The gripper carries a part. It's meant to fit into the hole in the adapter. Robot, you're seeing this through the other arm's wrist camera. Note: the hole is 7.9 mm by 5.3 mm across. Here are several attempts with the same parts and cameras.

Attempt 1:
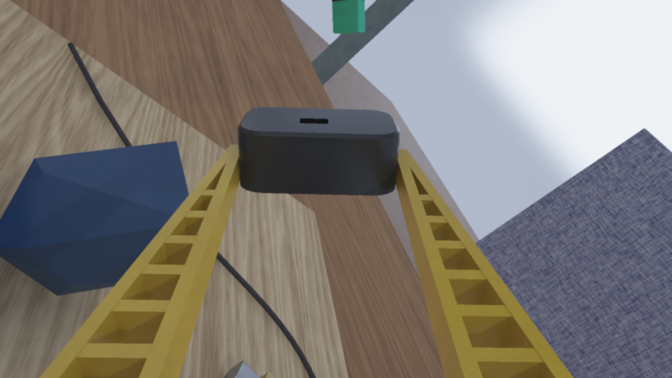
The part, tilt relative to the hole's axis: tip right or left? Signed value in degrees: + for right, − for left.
4
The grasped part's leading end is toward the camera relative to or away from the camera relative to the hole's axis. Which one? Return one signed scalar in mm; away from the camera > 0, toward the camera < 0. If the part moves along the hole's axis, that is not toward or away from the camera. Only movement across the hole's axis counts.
-4.2

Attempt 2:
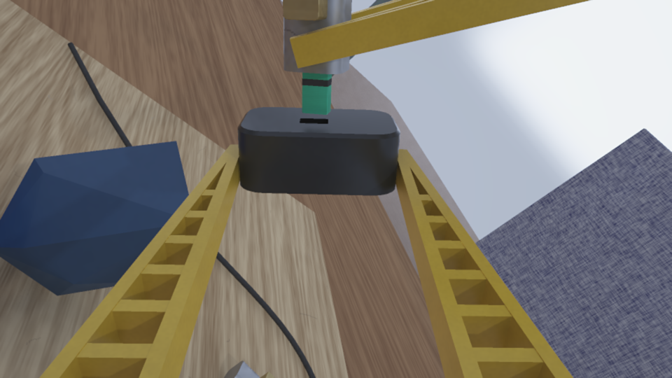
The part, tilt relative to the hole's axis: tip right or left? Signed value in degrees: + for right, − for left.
0
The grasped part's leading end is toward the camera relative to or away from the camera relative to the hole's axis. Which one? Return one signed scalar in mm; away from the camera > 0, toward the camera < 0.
-2.2

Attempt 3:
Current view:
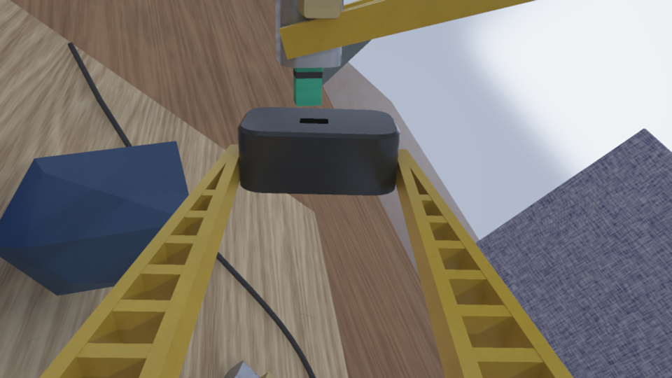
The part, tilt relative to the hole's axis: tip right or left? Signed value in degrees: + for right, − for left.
0
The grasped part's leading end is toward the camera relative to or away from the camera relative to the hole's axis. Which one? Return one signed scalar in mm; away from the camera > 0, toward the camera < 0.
-1.4

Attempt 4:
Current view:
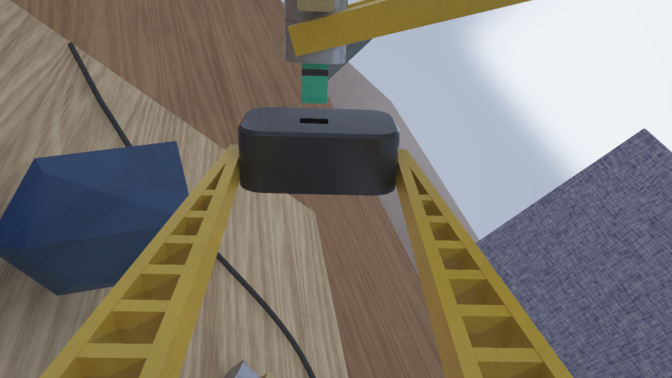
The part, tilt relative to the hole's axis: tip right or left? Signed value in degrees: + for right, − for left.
0
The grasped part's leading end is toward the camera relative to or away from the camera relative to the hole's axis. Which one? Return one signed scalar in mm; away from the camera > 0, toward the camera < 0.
0.0

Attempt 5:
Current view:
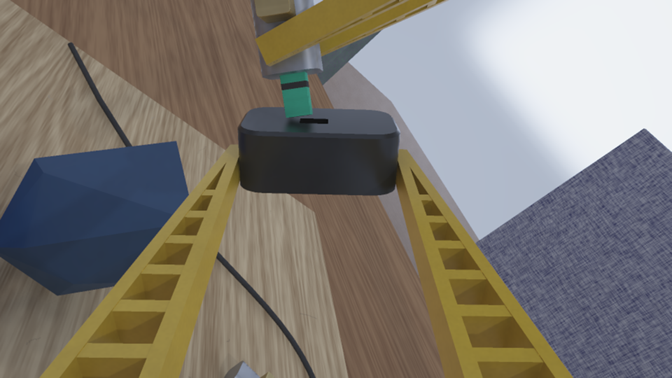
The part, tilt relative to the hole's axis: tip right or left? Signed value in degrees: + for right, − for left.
9

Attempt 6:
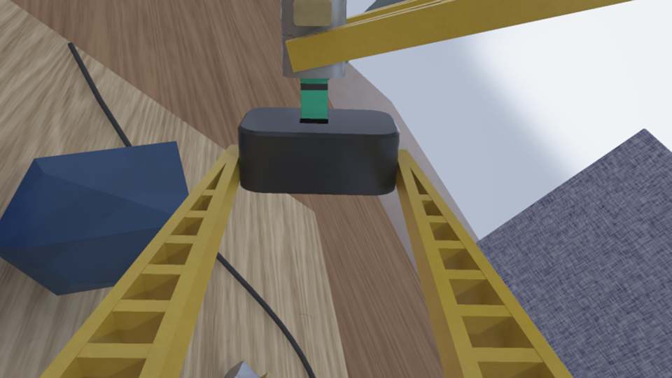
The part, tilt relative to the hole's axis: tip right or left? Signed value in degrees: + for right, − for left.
1
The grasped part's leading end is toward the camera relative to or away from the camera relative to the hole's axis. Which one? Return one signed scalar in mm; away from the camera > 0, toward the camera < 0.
-5.4

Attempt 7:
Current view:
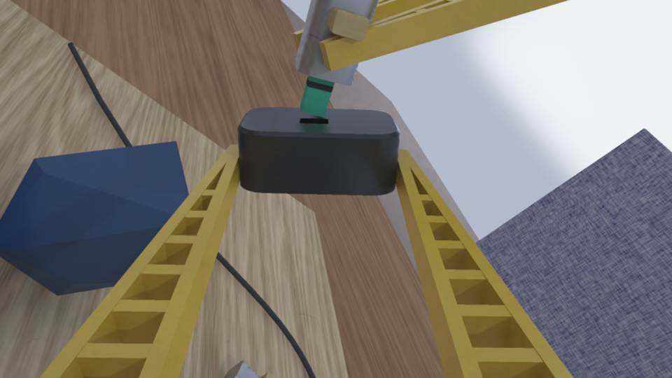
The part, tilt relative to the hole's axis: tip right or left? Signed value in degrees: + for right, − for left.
-15
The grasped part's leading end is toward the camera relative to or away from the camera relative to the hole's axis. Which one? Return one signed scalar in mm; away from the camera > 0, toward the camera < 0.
5.1

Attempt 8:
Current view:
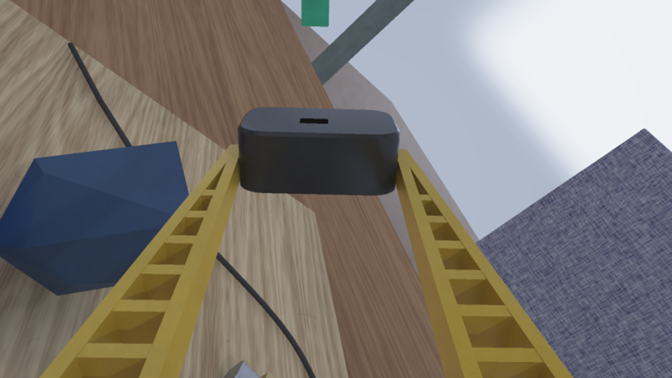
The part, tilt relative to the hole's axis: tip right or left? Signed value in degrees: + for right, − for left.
0
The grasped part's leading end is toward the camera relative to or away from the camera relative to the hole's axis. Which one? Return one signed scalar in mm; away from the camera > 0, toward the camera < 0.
0.0
